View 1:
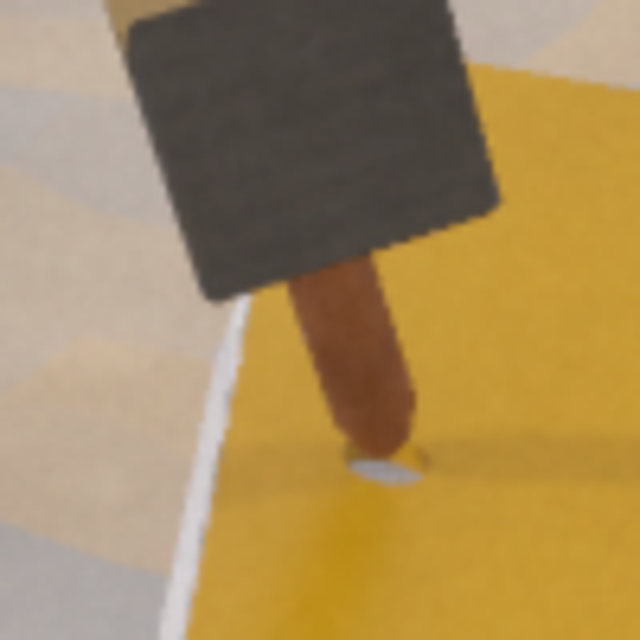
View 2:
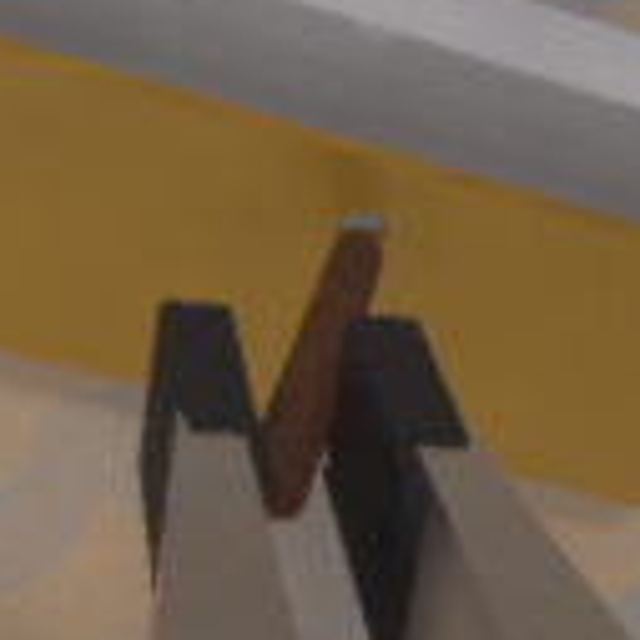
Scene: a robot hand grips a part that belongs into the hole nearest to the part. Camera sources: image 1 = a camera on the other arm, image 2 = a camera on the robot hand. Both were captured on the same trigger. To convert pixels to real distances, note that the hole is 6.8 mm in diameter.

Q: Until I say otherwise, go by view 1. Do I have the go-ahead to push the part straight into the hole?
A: No. Swing the part's tail end 15° to the right and 28° away from the viewer, pivoting on its tip. Shift the part 0.6 mm to the right. Then push it straight in.
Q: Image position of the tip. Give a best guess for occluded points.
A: (382, 433)
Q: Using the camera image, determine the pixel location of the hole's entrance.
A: (386, 458)
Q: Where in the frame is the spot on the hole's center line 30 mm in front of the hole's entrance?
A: (447, 90)
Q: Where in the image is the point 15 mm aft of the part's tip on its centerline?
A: (343, 316)
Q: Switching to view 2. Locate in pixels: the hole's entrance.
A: (360, 232)
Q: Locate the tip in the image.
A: (362, 243)
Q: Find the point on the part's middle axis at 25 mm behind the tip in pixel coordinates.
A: (327, 338)
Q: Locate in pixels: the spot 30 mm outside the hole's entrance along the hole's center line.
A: (397, 451)
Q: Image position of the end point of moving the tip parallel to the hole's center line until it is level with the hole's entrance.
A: (359, 228)
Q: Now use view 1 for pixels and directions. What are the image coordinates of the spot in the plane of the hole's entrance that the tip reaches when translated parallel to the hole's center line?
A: (378, 460)
